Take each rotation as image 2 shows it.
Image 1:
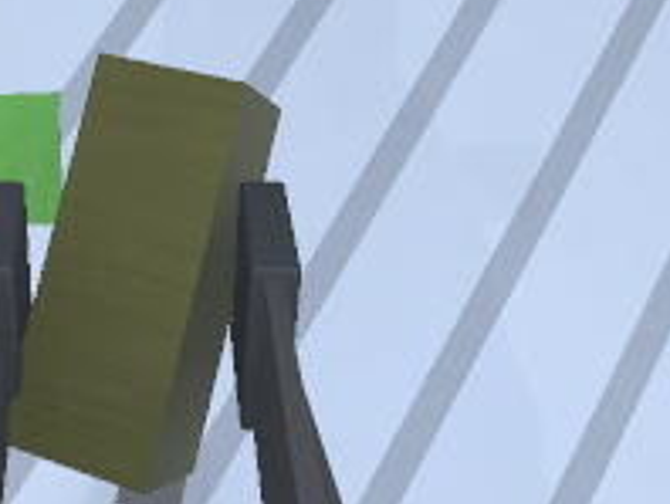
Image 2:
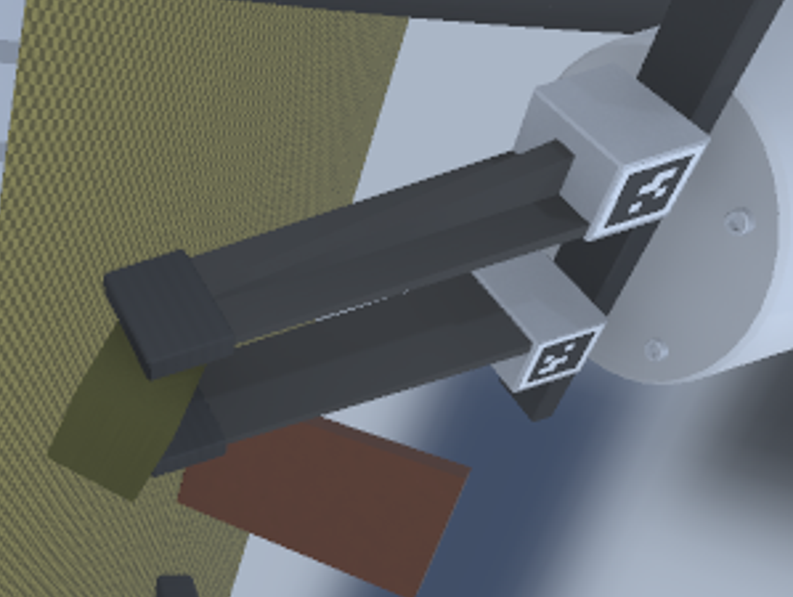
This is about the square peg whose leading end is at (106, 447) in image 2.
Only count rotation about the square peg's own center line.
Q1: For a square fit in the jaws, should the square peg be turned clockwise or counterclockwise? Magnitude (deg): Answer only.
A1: counterclockwise, 20.5°
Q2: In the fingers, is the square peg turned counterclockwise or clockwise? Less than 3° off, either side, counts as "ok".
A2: clockwise
